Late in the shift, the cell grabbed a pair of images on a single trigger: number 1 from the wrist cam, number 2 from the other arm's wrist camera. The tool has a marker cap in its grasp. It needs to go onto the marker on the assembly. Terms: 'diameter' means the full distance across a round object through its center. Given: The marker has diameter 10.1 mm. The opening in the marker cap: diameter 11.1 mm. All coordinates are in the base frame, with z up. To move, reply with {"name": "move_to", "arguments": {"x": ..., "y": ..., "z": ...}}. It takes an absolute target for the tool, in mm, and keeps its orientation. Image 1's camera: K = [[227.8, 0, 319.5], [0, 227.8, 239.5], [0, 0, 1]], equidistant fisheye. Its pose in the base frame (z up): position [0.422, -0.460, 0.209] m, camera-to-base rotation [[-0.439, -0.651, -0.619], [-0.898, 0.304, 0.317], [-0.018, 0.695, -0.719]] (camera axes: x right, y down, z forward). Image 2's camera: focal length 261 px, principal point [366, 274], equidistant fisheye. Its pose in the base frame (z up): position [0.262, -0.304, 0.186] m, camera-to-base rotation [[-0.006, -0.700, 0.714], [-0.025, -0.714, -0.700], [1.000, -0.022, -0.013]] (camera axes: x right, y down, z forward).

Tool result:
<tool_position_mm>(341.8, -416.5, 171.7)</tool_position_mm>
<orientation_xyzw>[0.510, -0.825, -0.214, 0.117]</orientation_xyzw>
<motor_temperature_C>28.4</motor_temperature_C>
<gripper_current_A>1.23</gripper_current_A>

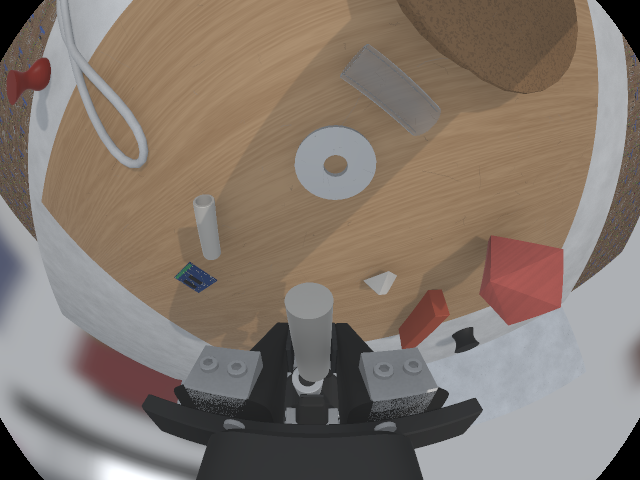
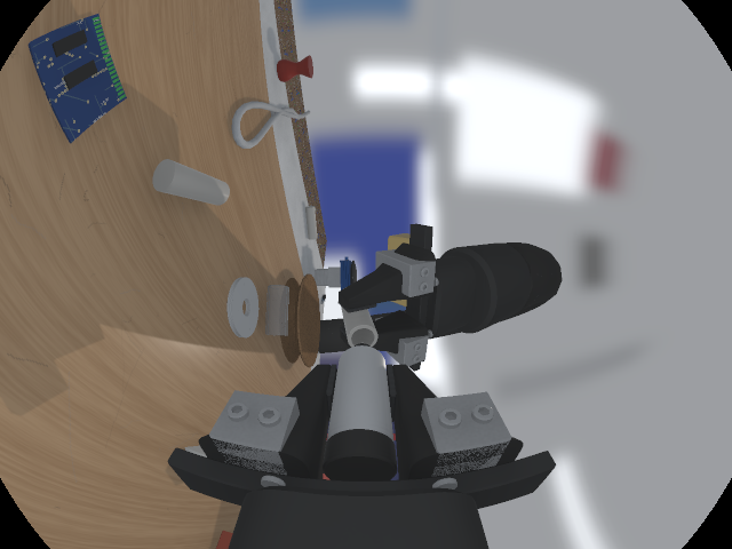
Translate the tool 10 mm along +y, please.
{"name": "move_to", "arguments": {"x": 341.8, "y": -406.5, "z": 171.7}}
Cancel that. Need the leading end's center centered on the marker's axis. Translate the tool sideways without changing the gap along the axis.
{"name": "move_to", "arguments": {"x": 343.3, "y": -413.6, "z": 171.7}}
